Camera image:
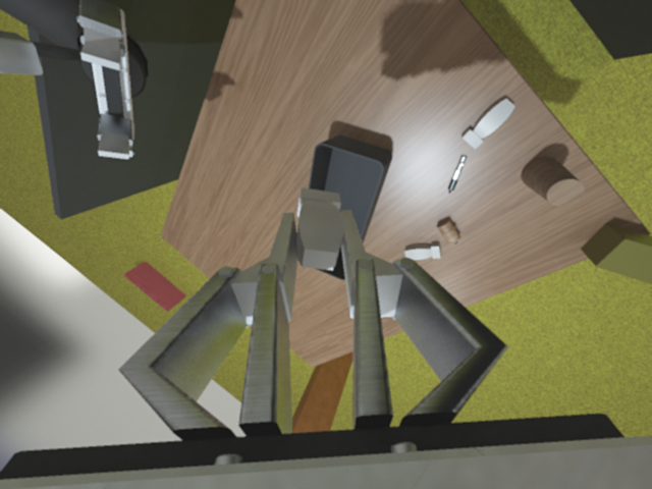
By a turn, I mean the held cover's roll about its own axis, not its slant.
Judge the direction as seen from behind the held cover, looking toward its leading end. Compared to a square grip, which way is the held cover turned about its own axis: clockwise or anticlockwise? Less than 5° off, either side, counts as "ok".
Clockwise

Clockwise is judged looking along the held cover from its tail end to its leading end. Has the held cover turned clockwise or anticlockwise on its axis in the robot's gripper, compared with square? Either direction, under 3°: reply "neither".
Clockwise

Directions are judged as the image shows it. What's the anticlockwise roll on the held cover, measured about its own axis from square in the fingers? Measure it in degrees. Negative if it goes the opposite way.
-12

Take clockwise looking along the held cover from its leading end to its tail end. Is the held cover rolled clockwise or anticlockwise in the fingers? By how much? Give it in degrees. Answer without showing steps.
12° anticlockwise
